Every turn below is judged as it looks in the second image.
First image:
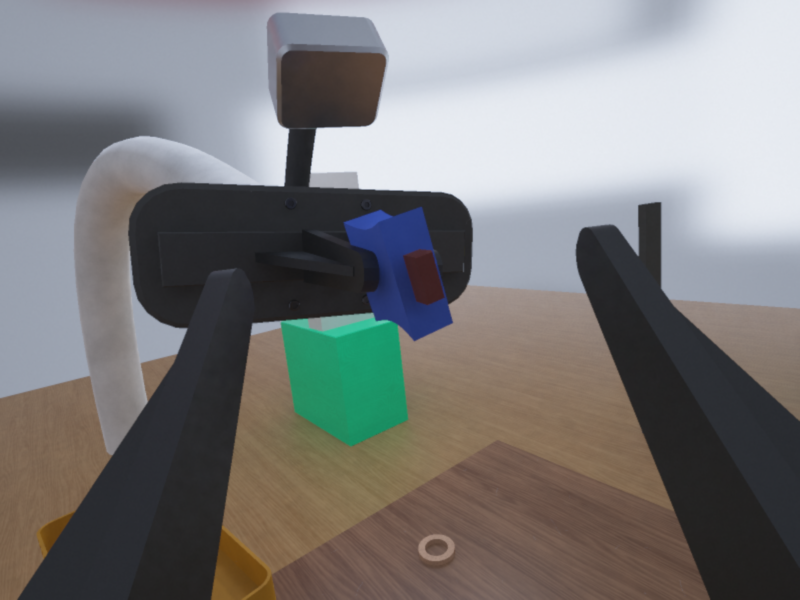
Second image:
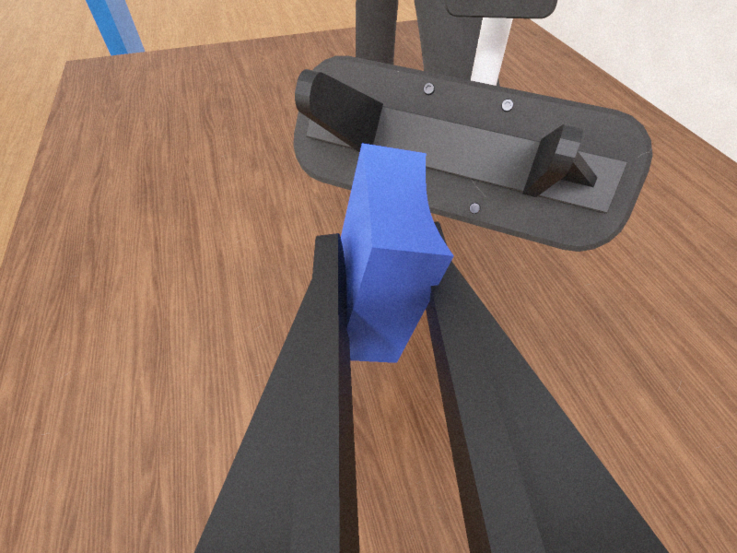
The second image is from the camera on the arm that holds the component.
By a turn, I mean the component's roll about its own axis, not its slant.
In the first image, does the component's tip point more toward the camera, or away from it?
Toward
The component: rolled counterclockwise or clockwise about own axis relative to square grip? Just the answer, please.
Clockwise
